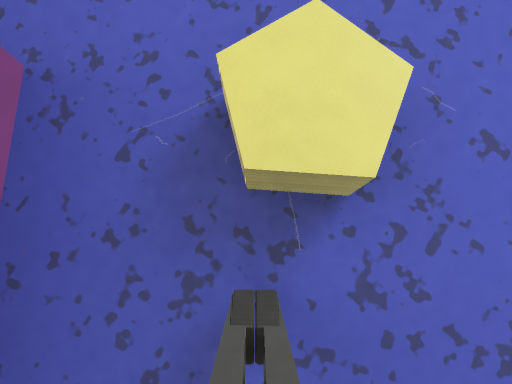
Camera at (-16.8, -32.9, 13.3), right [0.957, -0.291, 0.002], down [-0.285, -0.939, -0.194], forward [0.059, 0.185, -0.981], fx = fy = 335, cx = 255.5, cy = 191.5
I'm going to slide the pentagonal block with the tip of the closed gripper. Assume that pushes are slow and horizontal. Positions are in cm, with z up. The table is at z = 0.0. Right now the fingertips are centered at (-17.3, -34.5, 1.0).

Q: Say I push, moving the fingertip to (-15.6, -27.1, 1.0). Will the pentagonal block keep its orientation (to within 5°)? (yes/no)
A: no

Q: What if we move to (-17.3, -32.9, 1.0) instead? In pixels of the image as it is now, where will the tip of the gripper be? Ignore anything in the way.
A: (241, 260)
